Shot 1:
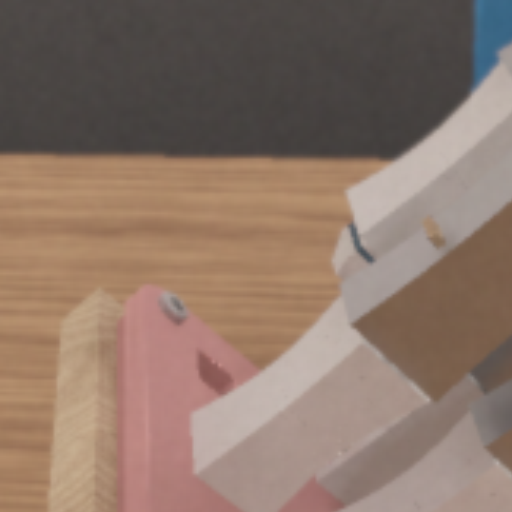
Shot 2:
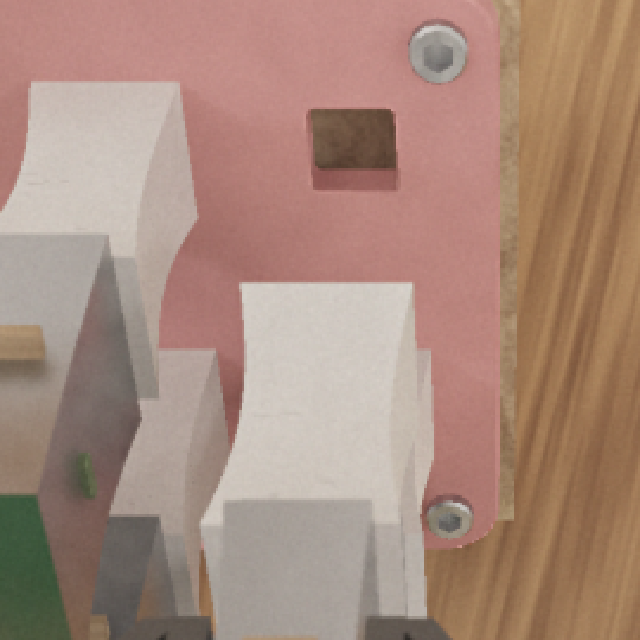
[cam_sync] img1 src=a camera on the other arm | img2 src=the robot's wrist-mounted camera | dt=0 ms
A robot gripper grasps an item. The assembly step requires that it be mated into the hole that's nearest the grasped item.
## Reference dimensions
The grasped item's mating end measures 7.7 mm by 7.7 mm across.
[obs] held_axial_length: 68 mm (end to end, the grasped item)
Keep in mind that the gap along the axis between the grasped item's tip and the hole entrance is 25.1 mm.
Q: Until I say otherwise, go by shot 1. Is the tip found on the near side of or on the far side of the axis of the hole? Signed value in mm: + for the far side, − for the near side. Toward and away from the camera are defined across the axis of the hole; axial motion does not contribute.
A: 0

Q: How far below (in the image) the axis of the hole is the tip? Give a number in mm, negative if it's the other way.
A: 0

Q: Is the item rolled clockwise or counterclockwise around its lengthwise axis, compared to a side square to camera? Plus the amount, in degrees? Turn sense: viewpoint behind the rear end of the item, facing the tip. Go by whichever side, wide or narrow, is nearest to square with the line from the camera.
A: Unclear from this view: somewhere between 18.0° counterclockwise and 46.0° counterclockwise. A closer look or another angle would help.

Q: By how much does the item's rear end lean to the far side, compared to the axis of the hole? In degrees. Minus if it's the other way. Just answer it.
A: 0.1
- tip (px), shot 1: (342, 274)
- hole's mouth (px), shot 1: (217, 378)
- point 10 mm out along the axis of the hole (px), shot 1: (266, 338)
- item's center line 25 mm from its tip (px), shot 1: (478, 164)
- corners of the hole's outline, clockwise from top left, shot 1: (197, 347), (233, 377), (237, 409), (199, 378)
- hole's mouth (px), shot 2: (352, 151)
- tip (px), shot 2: (338, 303)
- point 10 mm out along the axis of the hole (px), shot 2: (346, 208)
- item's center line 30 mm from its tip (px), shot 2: (314, 540)
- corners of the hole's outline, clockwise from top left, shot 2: (305, 110), (394, 110), (398, 192), (312, 192)
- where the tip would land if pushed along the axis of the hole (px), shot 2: (354, 150)
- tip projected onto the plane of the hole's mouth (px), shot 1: (216, 377)

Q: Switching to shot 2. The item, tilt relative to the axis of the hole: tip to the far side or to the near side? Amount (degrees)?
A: 0.0°

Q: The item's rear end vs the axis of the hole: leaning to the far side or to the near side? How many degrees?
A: 0.0°
